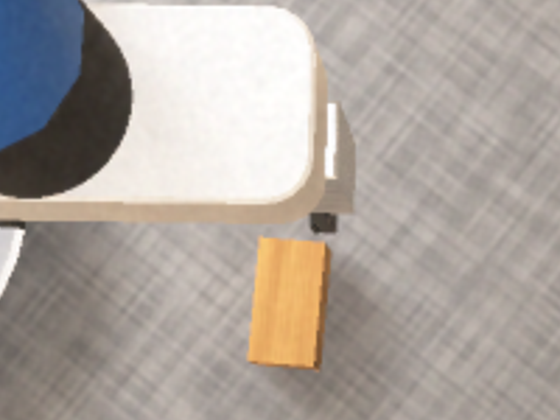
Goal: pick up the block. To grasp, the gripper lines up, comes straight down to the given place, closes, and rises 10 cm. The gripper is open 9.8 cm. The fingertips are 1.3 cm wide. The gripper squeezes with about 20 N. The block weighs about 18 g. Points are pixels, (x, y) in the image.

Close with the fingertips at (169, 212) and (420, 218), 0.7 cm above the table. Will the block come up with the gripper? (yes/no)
no
